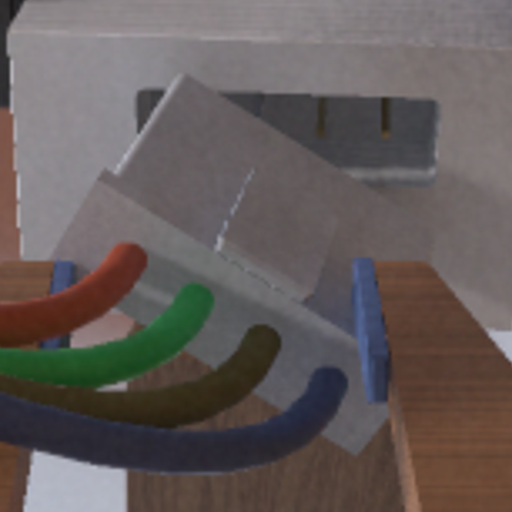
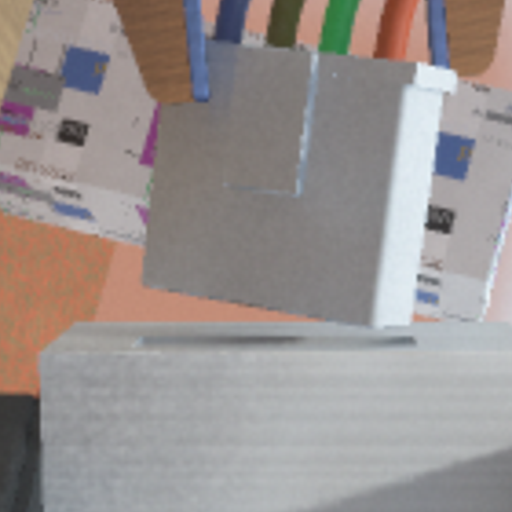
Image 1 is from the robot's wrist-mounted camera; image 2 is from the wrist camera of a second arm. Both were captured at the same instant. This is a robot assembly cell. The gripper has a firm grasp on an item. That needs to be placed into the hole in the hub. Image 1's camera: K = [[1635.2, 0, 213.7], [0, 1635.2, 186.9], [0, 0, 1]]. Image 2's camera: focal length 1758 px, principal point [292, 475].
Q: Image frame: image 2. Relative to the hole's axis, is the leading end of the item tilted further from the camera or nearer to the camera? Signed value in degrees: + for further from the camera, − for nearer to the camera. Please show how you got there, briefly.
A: If it were straight, the item would be seen about 85° from end-on
It's seen about 84° from end-on
Its tail end leans 85 - 84 = 1° nearer to the camera, so its leading end points further from the camera
Final answer: 1
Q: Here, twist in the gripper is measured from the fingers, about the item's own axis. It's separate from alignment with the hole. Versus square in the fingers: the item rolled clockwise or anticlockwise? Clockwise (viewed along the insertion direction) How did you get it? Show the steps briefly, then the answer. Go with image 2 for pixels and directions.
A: Across its leading end, its midline runs from [160, 285] to [394, 328]
Square in the fingers, that would run from [137, 289] to [407, 323]
So it's rolled about 30° clockwise
Final answer: Clockwise
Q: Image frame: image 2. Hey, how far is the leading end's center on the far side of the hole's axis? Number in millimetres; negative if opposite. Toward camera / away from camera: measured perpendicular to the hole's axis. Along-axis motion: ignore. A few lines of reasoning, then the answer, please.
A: Image 2: leading end at [273, 306], hole at [275, 340]
Image 1: leading end at [287, 185], hole at [286, 138]
Let g be the gap along the axis, d the offset away from image 2's camera, and s the offset to the right in image 2
s ≈ -0.3 mm
In image 2 it looks 3.4 mm out along the axis: 0.99 g + 0.11 d = 3.4
In image 1 it looks 4.1 mm out along the axis: 0.41 g + 0.91 d + 0.09 s = 4.1
Solving: g = 3.1 mm, d = 3.1 mm
Final answer: 3.1
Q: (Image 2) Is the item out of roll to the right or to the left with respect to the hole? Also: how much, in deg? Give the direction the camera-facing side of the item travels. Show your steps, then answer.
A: Across its leading end, its midline runs from [160, 285] to [394, 328]
Matched to the hole, that would run from [137, 289] to [407, 323]
So it's rolled about 29° to the left
Final answer: Left, 29 deg
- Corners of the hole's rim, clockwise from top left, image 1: [135, 88], [441, 99], [435, 188], [137, 176]
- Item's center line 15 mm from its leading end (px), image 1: [254, 262]
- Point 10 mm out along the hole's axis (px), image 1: [280, 186]
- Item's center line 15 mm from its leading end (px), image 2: [292, 153]
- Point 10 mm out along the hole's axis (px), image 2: [275, 237]
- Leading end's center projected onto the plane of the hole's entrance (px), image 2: [273, 337]
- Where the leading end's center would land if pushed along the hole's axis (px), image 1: [288, 170]
